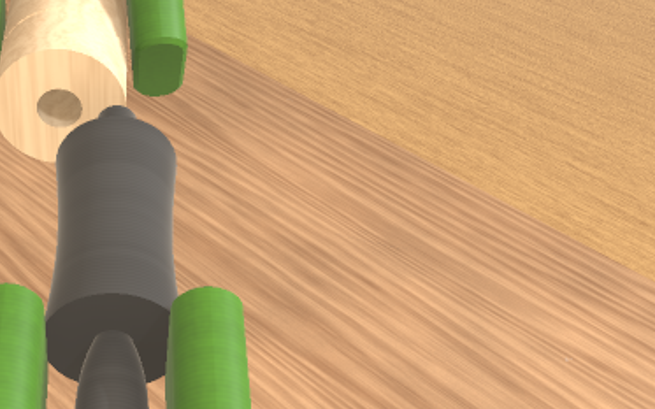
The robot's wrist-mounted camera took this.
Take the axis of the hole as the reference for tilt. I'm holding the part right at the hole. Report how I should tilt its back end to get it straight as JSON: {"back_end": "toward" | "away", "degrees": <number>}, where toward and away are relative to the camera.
{"back_end": "toward", "degrees": 3}
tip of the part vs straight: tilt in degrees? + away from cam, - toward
-3°
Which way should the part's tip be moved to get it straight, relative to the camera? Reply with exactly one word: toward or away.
away
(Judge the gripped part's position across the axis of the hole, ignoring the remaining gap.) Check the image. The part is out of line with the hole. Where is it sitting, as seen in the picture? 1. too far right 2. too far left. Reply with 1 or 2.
1
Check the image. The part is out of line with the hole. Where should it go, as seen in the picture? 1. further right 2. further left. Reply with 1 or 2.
2
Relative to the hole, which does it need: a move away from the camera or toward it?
toward
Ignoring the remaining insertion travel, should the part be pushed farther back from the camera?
No.
